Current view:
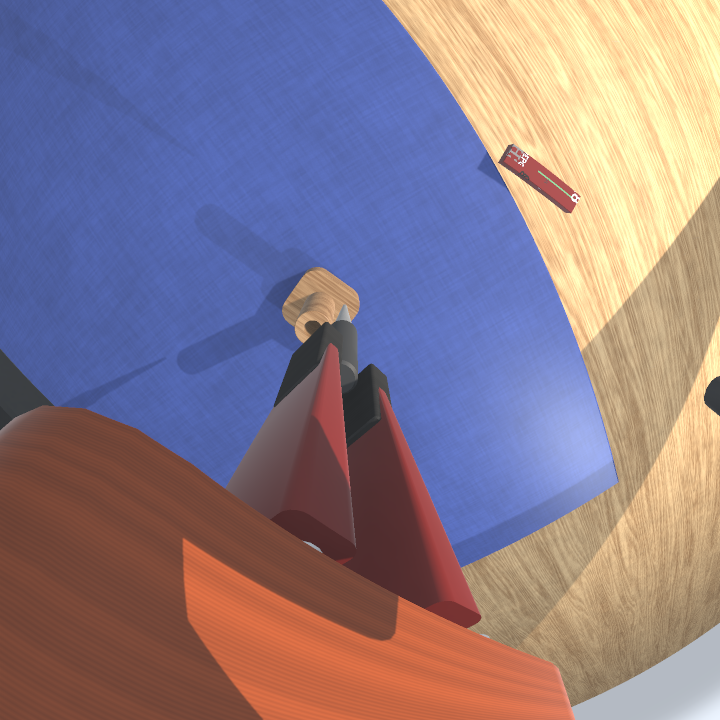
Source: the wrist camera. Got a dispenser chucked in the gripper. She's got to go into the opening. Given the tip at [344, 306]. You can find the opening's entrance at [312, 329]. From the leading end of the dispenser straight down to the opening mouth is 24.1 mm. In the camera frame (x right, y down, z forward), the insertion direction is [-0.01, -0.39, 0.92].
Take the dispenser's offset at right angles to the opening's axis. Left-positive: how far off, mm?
-15.6 mm
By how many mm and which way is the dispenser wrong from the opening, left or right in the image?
15.6 mm right
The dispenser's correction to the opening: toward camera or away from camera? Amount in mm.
Away from camera, 25.6 mm.
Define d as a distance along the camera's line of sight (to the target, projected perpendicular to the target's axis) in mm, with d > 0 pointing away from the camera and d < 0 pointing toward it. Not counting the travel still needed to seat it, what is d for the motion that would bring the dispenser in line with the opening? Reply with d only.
25.6
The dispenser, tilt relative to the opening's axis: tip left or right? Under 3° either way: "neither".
neither
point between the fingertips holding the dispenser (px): [339, 366]
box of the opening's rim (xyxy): [303, 320, 321, 337]
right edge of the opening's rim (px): [321, 330]
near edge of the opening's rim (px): [314, 320]
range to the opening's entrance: 25.3 cm
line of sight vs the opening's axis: 19°
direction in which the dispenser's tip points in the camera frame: [-0.01, -0.39, 0.92]
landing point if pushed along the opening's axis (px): [345, 295]
